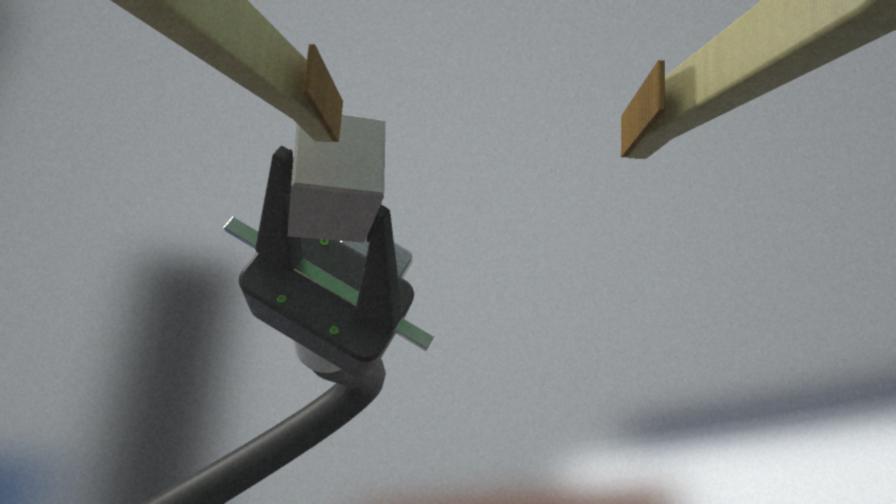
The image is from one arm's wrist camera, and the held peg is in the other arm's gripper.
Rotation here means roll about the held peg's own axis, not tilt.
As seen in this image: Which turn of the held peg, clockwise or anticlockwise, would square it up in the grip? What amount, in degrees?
Clockwise, 30.6°
